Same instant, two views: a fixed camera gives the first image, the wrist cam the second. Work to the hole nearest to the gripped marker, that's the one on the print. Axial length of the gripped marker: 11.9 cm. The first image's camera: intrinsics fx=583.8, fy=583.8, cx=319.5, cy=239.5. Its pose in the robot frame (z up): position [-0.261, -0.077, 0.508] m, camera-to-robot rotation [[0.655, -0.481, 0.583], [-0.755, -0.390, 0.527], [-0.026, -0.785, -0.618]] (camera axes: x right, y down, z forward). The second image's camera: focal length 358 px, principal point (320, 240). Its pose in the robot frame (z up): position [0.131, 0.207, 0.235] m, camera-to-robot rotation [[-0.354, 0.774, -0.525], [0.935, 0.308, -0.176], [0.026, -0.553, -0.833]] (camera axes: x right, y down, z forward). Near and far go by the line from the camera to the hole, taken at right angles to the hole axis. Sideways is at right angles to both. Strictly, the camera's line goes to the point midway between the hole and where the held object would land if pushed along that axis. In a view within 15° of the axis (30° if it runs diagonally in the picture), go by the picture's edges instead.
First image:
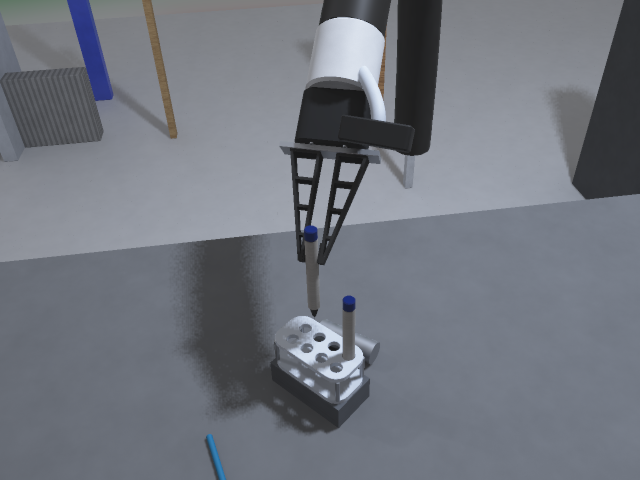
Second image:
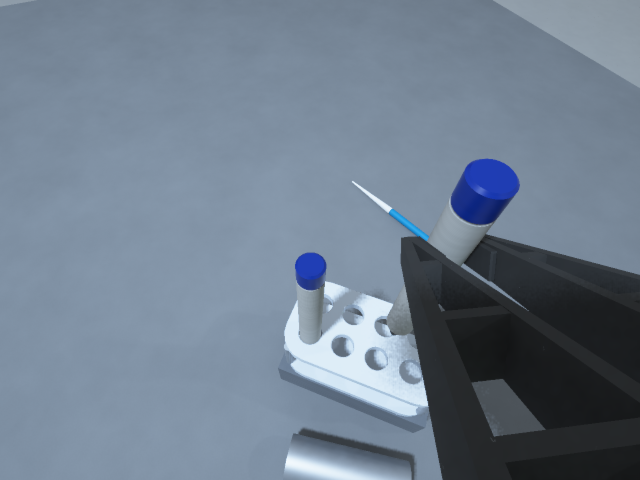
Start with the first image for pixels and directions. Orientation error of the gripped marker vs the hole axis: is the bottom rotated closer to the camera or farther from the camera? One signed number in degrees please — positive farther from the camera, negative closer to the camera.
-1
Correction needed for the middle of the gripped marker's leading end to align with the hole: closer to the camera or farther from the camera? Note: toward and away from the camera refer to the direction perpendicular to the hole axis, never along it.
farther
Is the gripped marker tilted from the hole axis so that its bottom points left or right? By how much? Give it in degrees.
0°
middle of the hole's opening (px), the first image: (319, 336)
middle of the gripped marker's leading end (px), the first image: (314, 318)
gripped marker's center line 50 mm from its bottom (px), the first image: (313, 283)
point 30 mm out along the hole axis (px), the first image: (318, 317)
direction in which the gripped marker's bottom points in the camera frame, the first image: [0.03, 0.80, 0.60]
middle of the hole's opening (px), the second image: (376, 358)
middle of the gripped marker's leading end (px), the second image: (391, 334)
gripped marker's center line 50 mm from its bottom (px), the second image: (417, 295)
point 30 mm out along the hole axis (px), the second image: (385, 341)
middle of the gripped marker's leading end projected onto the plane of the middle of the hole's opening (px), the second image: (381, 352)
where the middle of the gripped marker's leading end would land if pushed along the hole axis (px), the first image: (315, 338)
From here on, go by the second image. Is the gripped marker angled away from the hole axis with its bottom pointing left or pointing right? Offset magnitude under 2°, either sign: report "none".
none
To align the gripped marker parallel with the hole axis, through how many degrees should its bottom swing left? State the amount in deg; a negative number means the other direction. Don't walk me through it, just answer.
-1
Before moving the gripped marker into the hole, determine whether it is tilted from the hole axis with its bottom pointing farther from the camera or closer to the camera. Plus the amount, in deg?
farther, 1°
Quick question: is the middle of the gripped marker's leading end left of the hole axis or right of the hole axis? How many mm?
right, 0.9 mm
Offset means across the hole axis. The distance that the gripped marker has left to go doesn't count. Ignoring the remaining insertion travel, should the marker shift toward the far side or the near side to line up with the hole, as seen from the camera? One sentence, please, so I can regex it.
It should shift toward the near side.
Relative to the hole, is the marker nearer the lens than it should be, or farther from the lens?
Farther
